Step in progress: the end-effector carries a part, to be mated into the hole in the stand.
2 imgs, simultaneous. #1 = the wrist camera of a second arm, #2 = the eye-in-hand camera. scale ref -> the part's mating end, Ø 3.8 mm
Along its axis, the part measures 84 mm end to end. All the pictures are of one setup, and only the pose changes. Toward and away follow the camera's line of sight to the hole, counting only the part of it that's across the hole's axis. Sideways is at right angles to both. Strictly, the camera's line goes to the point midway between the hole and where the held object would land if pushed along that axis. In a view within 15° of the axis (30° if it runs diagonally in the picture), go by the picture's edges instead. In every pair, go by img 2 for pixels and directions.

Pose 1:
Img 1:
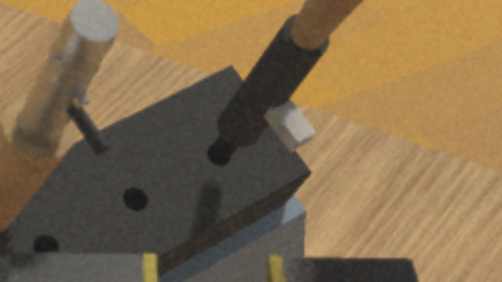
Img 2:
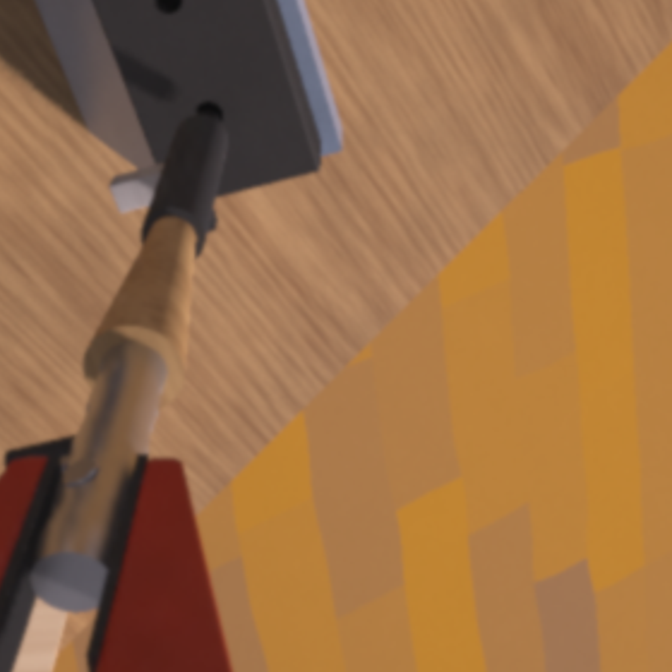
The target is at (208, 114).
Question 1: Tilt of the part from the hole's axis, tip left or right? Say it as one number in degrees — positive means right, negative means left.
0
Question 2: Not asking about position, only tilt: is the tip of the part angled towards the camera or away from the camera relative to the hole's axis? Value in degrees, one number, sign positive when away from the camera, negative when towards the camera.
0
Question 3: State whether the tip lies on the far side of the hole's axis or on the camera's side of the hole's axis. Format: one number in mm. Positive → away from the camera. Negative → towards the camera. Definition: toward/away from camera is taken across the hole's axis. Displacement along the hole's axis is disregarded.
0.0
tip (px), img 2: (206, 121)
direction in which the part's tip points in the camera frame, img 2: [0.01, -0.41, 0.91]

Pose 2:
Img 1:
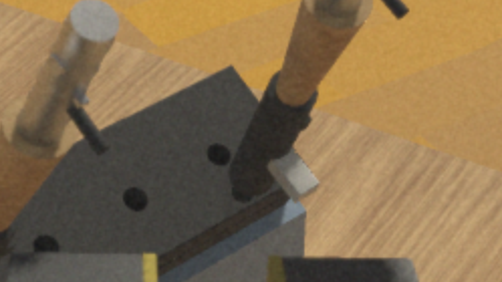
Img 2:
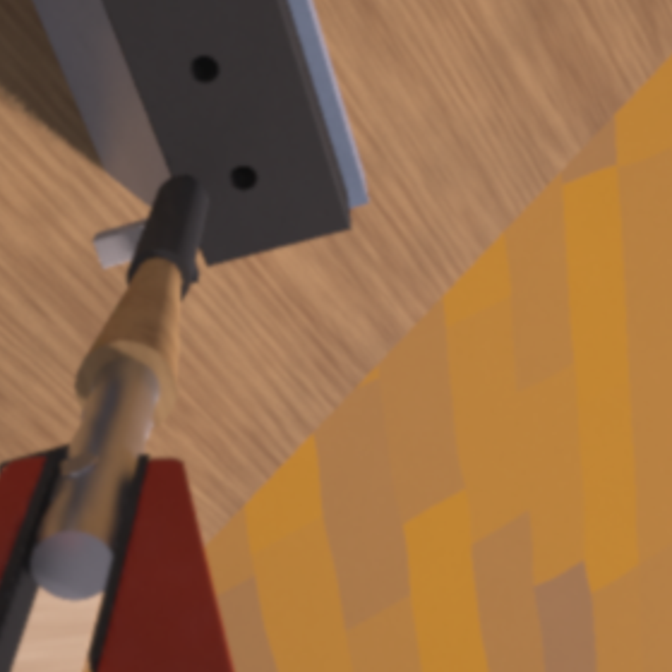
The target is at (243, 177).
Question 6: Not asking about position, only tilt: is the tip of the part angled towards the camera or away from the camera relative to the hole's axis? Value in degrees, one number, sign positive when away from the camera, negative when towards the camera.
+9
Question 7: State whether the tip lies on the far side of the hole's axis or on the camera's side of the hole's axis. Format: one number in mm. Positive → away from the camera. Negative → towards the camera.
+1.7
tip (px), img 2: (186, 186)
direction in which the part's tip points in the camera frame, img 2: [-0.04, -0.29, 0.96]

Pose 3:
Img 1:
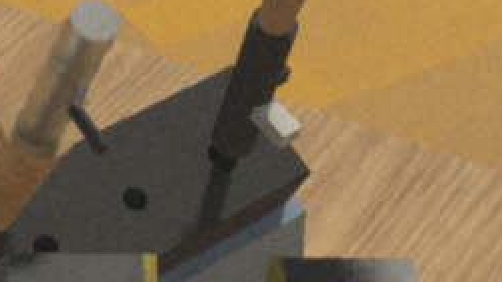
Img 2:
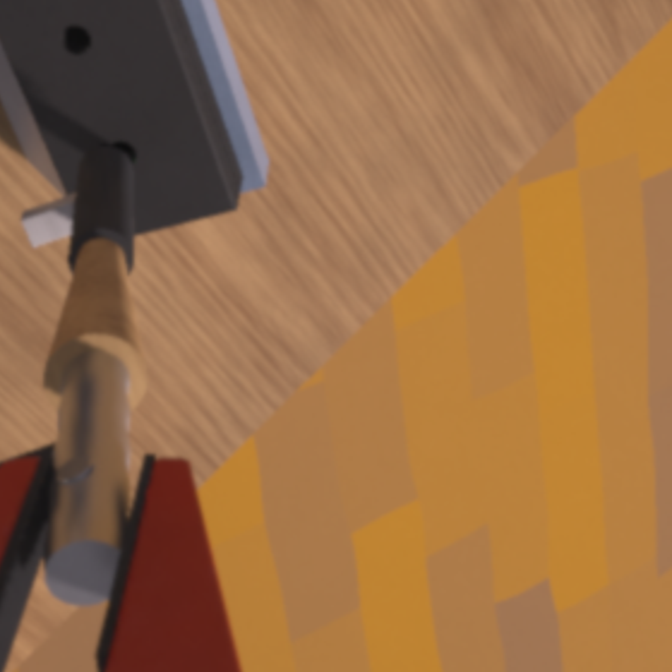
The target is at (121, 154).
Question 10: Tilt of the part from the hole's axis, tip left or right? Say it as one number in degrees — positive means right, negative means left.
-8
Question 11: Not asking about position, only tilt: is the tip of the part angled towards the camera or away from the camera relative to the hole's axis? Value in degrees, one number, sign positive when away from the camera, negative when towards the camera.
+8
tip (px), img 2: (106, 155)
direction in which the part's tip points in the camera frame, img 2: [-0.18, -0.35, 0.92]

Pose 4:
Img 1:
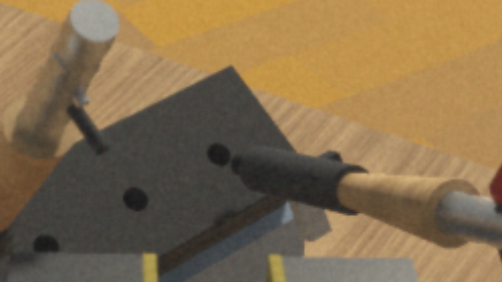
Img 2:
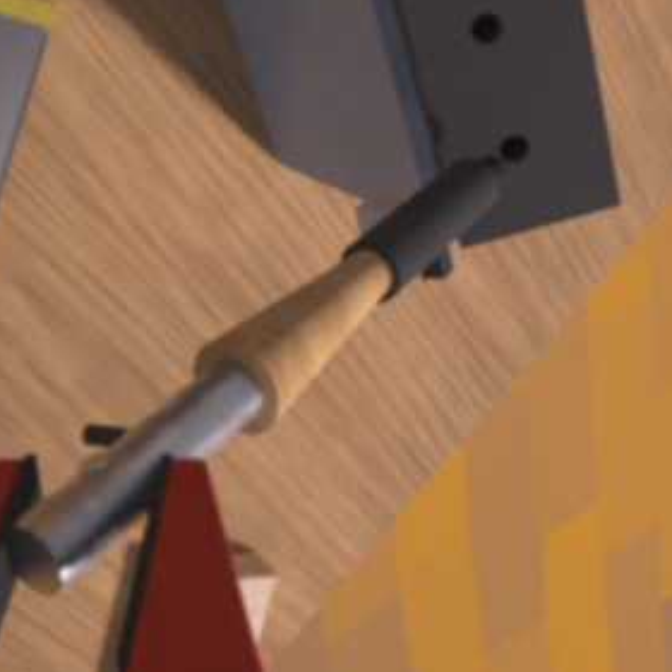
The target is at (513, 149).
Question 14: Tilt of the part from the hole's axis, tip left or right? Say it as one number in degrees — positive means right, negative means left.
+28
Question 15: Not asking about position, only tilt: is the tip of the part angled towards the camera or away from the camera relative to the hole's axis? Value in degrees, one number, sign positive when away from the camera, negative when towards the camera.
+20
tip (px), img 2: (491, 168)
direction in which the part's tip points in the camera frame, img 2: [0.51, -0.32, 0.80]
